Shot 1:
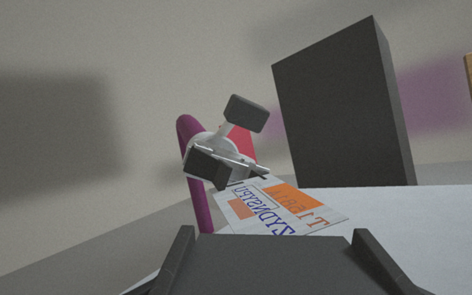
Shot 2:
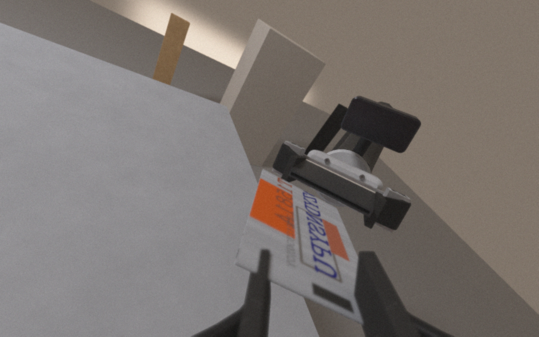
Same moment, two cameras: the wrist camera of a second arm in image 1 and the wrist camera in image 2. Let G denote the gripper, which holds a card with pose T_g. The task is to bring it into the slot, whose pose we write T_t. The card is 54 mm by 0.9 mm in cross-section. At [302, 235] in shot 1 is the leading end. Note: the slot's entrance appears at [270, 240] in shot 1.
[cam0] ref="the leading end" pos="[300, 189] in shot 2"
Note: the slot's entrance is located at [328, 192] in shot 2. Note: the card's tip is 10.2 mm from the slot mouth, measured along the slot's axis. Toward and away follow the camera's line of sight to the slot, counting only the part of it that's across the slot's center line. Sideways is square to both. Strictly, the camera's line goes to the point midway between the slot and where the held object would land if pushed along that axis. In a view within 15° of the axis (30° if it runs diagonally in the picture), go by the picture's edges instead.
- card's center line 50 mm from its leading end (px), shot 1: [258, 196]
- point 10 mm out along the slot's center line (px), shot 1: [268, 228]
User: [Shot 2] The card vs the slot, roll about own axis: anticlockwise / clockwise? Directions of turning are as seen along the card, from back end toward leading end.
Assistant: clockwise
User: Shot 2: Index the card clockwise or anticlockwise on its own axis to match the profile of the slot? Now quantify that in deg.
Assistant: anticlockwise, 9°
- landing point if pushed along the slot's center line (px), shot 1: [309, 248]
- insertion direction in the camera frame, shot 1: [-0.04, 0.09, -0.99]
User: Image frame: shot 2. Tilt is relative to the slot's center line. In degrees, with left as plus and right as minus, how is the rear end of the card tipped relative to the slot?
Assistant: -21°
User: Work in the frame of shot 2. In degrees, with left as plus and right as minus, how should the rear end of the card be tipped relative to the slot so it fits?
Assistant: +21°
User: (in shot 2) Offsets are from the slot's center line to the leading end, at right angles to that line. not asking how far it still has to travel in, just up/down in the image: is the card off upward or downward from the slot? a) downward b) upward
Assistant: b
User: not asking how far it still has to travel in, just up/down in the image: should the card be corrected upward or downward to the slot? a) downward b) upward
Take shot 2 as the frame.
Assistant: a
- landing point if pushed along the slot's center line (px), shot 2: [304, 185]
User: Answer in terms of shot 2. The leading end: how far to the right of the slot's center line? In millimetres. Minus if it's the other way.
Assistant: -15.7
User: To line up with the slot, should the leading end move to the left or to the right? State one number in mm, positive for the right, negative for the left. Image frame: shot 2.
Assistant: 15.7
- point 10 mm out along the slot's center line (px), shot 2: [324, 197]
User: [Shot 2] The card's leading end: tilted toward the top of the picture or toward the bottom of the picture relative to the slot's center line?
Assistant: up
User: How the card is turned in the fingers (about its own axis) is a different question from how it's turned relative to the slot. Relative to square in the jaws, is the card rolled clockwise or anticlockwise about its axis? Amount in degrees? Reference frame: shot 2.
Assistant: clockwise, 29°
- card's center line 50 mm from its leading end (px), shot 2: [306, 233]
